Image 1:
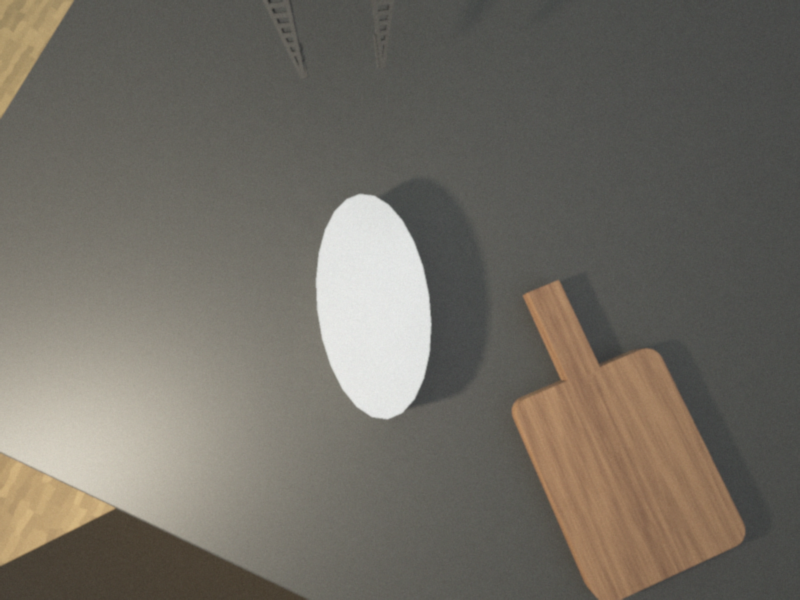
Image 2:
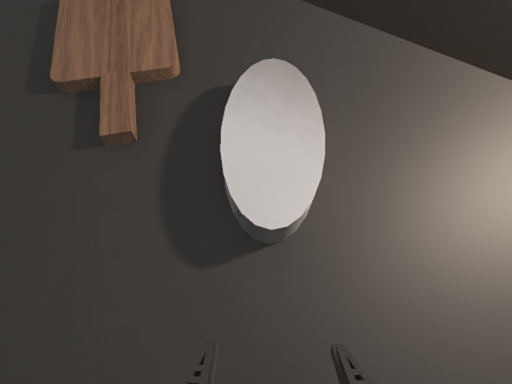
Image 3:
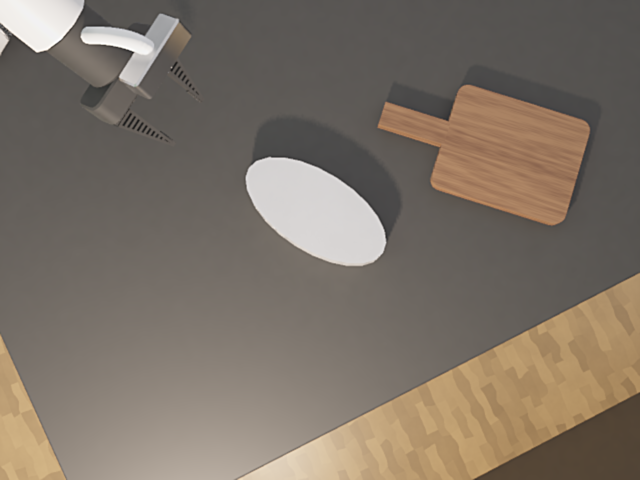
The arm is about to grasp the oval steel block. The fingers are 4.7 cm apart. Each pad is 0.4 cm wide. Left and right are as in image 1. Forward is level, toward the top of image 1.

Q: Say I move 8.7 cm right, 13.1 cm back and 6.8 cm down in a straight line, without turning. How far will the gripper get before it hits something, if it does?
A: About 10.9 cm
